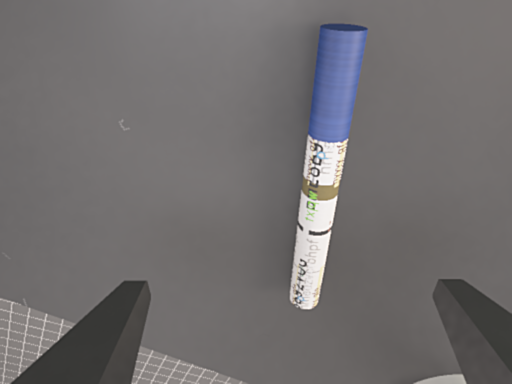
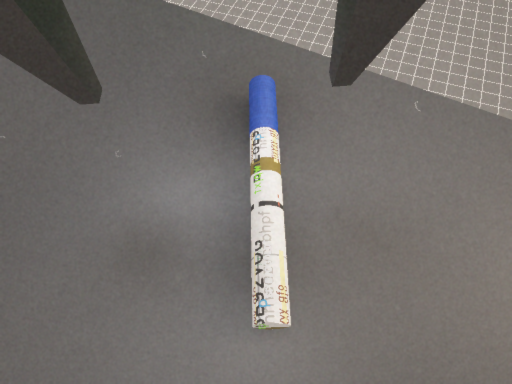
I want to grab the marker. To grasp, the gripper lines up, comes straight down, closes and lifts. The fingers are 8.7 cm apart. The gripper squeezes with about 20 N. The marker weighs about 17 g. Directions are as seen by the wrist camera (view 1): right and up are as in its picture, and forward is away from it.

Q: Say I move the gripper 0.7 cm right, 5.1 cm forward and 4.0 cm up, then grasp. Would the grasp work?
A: Yes.

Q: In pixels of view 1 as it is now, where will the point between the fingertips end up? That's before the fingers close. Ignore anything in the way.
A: (296, 167)

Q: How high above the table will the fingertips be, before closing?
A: 0.3 cm

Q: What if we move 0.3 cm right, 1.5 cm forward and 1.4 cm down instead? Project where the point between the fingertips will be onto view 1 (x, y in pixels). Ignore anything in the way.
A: (297, 315)

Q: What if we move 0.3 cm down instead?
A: (291, 295)

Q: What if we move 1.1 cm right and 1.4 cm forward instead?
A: (319, 276)
